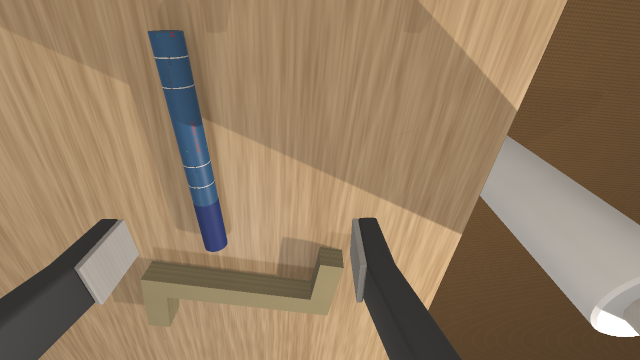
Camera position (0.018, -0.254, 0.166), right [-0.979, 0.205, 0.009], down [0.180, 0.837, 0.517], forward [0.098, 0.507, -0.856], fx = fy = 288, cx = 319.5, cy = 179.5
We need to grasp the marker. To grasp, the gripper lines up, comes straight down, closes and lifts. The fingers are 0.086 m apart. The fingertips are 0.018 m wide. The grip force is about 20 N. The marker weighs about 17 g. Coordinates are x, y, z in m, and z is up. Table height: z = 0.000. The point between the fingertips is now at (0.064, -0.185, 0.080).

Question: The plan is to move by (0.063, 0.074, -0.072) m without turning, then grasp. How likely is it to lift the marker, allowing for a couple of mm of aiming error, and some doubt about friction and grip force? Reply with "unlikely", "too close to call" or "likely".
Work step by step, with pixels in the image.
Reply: Open fingertips: (160, 257) and (274, 256)
Their height above the table: 0.009 m
Way in: clear.
Between the pads: nothing. They close 0.004 m to the side of it.
Answer: unlikely

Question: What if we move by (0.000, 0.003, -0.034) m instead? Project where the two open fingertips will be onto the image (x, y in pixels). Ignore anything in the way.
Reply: (173, 194) and (344, 193)

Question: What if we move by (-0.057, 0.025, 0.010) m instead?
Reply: (288, 277) and (508, 275)
